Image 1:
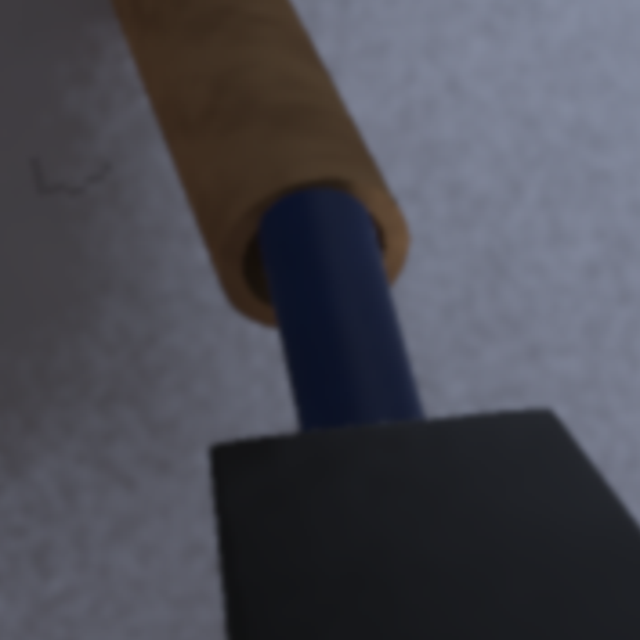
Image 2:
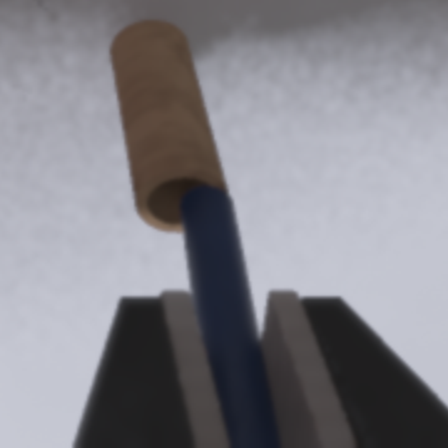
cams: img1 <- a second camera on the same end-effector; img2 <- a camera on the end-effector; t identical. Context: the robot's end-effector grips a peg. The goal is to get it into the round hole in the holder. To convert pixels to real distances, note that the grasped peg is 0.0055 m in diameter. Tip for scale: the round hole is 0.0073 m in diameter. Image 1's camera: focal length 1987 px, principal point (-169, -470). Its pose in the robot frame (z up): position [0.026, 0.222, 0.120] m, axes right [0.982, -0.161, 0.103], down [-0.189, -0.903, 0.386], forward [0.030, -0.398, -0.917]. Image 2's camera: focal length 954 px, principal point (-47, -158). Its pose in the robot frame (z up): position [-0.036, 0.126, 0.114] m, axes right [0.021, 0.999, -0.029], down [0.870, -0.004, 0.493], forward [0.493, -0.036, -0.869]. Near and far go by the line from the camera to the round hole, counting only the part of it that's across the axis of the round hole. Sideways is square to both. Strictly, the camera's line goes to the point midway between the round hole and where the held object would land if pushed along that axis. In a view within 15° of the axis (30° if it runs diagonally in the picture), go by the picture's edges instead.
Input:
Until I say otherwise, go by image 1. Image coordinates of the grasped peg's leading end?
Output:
(314, 228)

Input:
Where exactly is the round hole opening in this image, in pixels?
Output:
(314, 256)

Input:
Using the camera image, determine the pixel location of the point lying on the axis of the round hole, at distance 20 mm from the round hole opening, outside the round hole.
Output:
(475, 613)

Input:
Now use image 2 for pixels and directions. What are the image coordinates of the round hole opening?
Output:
(182, 201)

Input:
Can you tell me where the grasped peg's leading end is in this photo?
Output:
(207, 206)

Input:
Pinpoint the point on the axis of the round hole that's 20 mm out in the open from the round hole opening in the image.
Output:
(224, 394)

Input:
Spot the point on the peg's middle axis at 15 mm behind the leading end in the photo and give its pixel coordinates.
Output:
(226, 328)

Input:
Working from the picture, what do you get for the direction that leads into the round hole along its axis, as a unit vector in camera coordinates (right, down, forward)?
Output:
[0.03, -0.49, 0.87]

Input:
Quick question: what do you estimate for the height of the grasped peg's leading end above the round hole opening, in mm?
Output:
1

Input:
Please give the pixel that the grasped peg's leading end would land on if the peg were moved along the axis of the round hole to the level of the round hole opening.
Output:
(205, 202)

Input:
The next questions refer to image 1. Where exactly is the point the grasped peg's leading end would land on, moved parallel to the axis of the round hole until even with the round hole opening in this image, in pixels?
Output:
(310, 219)

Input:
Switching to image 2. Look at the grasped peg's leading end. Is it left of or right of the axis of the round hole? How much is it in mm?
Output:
2 mm right

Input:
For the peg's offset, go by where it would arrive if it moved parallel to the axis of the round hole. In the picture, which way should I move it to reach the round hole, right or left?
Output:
left

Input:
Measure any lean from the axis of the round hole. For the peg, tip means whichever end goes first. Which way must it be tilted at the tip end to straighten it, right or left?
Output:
left

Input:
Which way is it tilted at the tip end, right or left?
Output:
right

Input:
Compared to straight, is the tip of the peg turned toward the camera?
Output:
No

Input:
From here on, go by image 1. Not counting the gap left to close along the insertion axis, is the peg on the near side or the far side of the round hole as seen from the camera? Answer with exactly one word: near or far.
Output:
near

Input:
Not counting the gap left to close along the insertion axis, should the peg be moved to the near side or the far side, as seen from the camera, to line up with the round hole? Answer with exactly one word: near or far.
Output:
far

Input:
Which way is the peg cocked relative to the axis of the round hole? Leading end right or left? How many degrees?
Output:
9.1° right
